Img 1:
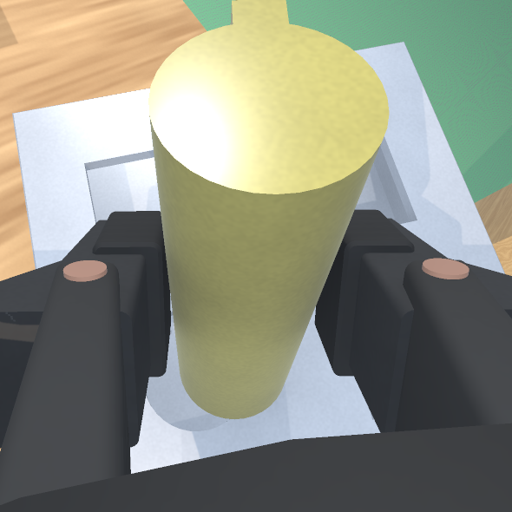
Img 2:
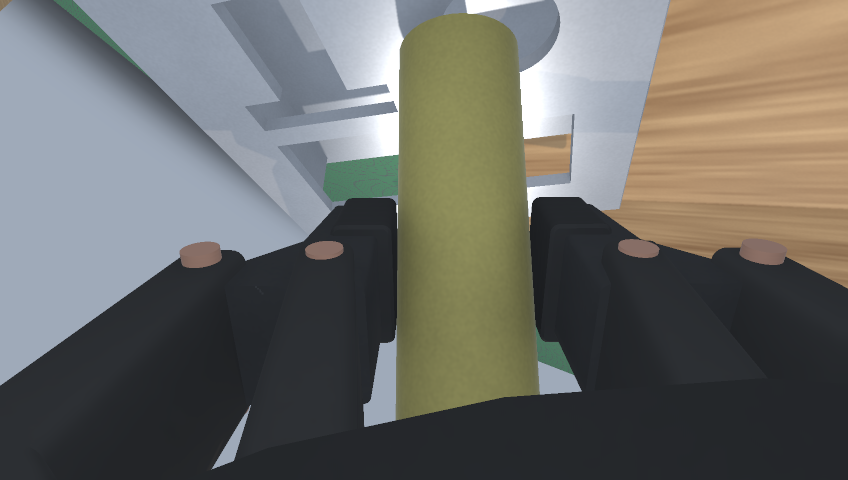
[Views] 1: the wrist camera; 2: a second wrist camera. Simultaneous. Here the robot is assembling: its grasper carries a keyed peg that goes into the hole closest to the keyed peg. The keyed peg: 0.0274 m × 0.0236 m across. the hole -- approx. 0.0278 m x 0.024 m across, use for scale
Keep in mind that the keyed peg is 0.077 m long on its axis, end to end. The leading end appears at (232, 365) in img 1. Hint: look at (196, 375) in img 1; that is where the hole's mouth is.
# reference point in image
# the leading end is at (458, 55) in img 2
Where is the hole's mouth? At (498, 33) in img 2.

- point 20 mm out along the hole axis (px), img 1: (198, 362)
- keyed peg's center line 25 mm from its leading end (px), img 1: (238, 318)
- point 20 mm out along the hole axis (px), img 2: (502, 110)
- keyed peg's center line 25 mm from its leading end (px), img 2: (461, 170)
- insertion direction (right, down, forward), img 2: [0.03, -0.90, 0.44]
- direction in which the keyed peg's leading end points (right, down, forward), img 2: [0.00, -0.97, 0.26]
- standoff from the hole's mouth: 4.3 mm
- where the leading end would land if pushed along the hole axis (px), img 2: (458, 39)
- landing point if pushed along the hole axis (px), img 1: (231, 368)
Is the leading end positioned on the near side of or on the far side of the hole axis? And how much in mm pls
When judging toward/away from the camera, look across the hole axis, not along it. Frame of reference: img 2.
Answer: 0.8 mm to the far side
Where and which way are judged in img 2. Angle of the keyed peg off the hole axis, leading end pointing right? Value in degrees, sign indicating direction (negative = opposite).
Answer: 0
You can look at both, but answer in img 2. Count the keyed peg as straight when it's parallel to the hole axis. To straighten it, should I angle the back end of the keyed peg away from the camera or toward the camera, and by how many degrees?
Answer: Toward the camera, 11 degrees
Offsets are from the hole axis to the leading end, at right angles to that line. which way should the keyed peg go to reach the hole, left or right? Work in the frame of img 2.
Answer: right
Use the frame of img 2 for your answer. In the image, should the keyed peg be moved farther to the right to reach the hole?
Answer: Yes
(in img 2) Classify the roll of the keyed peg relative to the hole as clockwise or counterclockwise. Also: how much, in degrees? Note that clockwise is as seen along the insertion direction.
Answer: 13° clockwise
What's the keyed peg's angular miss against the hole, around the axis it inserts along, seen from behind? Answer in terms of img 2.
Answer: 13 degrees clockwise
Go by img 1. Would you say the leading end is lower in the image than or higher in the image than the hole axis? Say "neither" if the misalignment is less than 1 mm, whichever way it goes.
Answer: higher
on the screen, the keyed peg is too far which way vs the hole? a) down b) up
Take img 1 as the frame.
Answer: b
